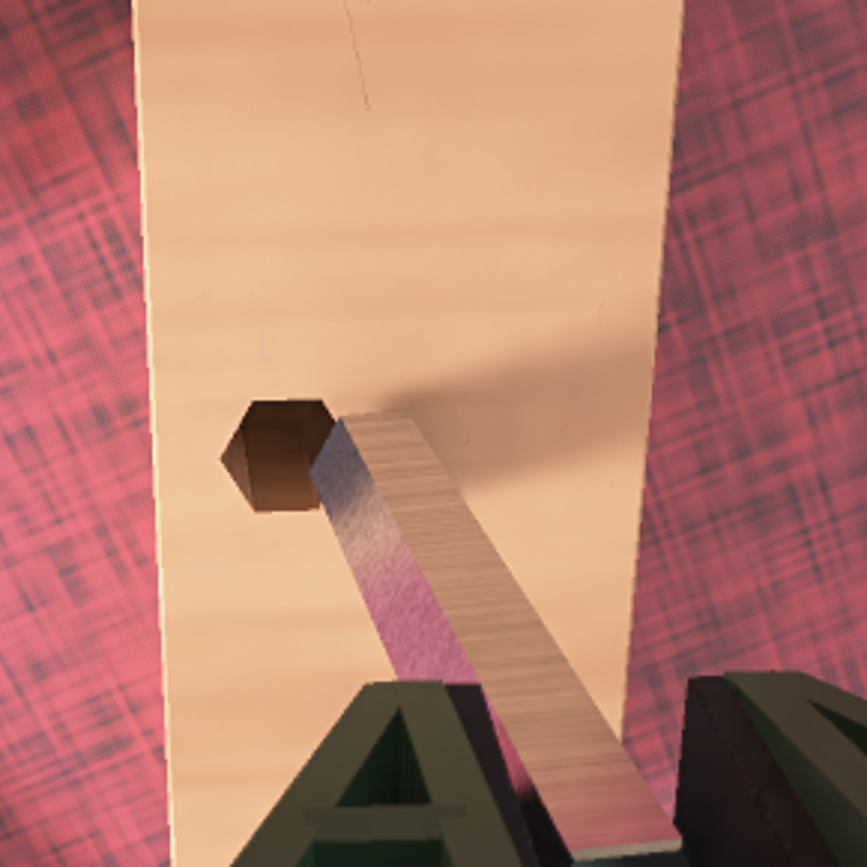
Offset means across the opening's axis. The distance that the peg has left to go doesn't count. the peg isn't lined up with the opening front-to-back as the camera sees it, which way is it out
back, away from the camera
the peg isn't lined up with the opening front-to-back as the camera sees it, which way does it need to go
forward, toward the camera
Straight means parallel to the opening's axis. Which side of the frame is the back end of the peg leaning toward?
Right
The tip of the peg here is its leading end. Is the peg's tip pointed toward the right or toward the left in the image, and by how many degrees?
Toward the left, 3°
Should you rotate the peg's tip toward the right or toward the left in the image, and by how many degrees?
Toward the right, 3°
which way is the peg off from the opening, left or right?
right
